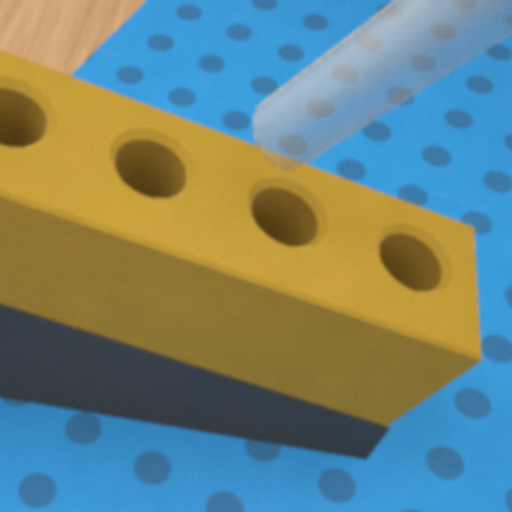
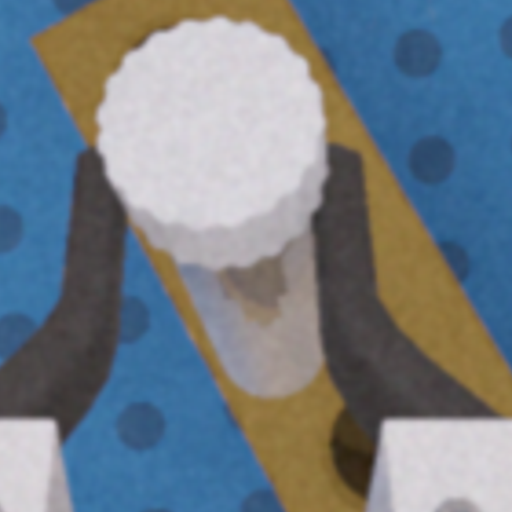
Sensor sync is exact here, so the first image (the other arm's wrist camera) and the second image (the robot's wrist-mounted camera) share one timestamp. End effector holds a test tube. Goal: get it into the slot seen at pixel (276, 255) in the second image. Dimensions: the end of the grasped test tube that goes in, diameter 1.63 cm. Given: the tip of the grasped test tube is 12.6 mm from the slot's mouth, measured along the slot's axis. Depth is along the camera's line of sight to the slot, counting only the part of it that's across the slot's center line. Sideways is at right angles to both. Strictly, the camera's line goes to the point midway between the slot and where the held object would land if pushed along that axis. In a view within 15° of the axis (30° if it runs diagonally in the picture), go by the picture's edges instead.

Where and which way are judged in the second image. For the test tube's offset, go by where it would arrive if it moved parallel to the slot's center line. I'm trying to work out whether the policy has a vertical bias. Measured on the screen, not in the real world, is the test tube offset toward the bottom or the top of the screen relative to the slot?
Bottom
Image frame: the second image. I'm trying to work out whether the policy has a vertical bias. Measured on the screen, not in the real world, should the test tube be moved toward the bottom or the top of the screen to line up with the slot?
Top
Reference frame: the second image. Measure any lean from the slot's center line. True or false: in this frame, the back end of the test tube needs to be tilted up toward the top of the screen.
False
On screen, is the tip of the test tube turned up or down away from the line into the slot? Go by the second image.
down
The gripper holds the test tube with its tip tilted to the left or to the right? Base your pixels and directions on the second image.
The tip is tilted to the right.
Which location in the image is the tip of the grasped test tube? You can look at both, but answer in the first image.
(276, 137)
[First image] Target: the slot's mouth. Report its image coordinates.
(288, 211)
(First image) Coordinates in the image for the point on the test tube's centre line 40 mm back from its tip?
(438, 25)
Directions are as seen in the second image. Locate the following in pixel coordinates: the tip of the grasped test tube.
(272, 342)
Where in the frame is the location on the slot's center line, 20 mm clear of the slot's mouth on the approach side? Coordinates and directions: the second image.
(276, 264)
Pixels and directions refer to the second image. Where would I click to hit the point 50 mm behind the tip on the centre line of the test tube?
(242, 237)
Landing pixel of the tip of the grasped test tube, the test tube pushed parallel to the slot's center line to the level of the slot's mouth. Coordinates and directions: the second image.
(272, 331)
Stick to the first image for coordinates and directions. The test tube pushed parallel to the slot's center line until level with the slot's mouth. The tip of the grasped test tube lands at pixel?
(252, 177)
